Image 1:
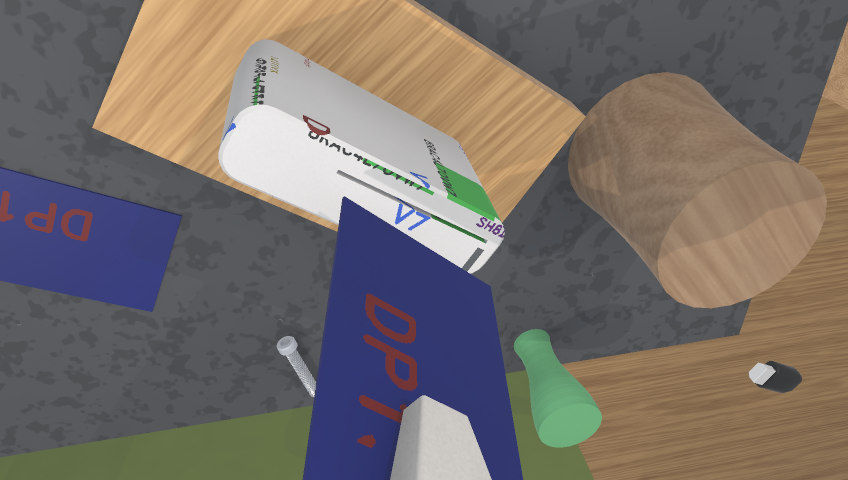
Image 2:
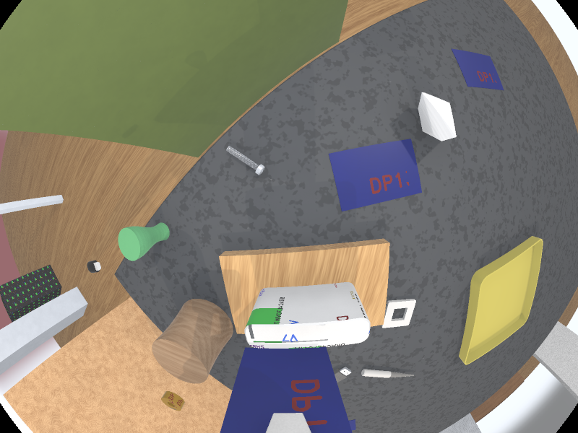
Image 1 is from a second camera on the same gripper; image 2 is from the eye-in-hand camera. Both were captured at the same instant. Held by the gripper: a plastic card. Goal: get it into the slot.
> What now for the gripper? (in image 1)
Tilt the plastic card's tail end 9° to the right, pivoting on its tip. Twist it 5° anticlockwise, as seen from its tail end. Shift the plastic card 2.1 mm to the right and 4.2 mm nearer to the camera. Then push it straight in.
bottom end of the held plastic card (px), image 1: [420, 244]
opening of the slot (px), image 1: [416, 208]
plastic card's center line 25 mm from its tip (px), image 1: [423, 304]
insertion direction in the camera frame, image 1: [-0.17, -0.55, 0.82]
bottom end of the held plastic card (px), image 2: [285, 348]
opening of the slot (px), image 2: [290, 341]
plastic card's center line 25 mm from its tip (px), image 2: [285, 372]
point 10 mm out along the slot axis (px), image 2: [289, 351]
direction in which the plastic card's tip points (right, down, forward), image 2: [-0.01, -0.01, 1.00]
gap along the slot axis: 12.0 mm
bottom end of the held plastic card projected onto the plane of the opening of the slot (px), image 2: [287, 337]
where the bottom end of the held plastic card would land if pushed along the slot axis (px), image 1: [413, 222]
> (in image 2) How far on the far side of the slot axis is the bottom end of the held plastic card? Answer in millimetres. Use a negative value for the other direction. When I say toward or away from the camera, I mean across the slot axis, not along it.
-4.0
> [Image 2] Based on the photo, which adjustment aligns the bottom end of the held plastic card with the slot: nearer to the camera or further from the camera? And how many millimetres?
4.0 mm further
